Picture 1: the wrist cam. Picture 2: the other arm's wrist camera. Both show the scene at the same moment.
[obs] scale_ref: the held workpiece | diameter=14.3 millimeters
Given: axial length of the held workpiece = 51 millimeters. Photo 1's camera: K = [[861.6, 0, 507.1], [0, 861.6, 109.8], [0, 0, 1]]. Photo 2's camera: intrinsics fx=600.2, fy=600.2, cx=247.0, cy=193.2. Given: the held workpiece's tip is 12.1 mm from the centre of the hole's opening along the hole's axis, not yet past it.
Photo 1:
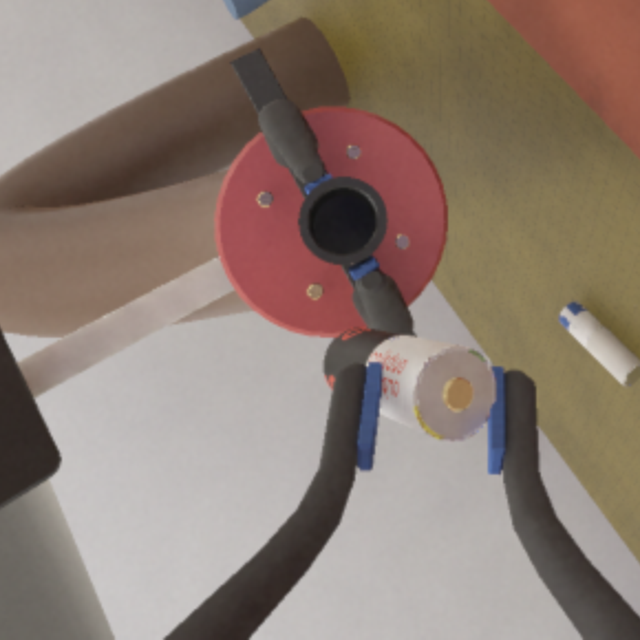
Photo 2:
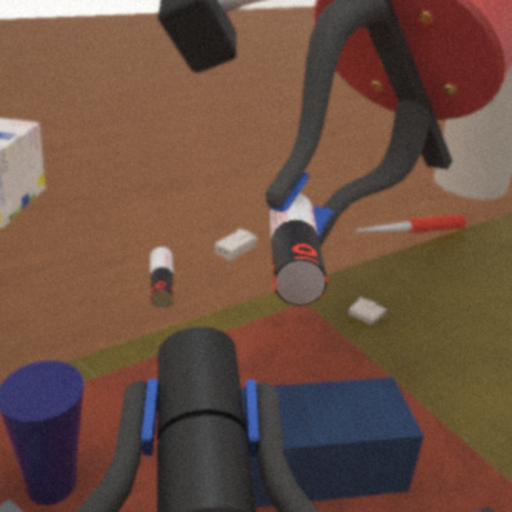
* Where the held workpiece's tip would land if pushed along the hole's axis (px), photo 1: [356, 356]
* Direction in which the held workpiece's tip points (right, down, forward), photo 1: [-0.46, 0.16, 0.87]
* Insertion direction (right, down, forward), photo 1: [-0.18, 0.18, 0.97]
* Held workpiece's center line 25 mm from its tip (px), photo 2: [295, 242]
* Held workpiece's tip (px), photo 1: [356, 362]
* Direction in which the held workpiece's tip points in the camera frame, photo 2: [-0.02, 0.35, -0.94]
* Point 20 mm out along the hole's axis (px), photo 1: [342, 215]
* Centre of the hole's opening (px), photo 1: [343, 220]
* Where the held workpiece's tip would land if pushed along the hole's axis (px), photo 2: [309, 317]
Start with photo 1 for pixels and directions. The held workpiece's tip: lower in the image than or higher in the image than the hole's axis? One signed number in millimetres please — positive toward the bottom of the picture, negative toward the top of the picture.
30
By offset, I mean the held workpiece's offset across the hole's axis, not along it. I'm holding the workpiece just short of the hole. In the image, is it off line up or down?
down
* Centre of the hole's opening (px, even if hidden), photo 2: [197, 353]
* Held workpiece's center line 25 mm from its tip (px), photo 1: [399, 376]
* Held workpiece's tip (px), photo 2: [300, 282]
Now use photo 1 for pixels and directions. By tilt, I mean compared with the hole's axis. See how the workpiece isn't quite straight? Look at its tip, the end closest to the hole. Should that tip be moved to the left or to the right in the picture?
Right
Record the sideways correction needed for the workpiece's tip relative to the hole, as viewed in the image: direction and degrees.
Right, 17°
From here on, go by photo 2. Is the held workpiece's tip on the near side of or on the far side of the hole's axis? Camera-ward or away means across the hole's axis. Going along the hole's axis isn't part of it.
Near side
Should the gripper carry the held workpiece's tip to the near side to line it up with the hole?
No
